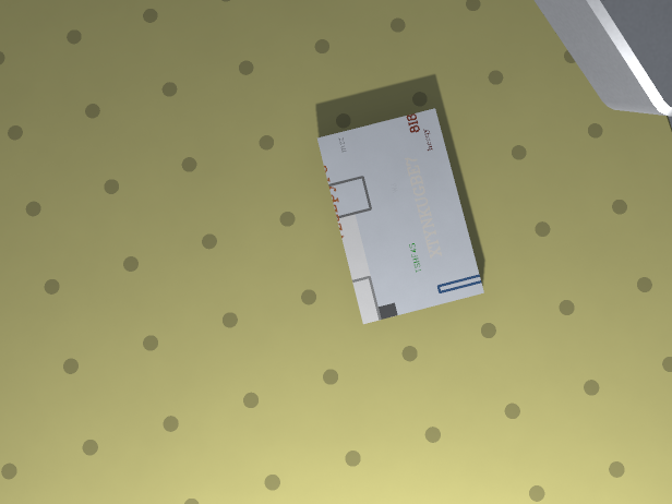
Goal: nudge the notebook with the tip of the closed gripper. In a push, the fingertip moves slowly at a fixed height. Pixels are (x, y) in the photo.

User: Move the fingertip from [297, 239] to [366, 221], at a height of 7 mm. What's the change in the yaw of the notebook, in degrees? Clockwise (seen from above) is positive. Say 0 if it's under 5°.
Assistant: 0
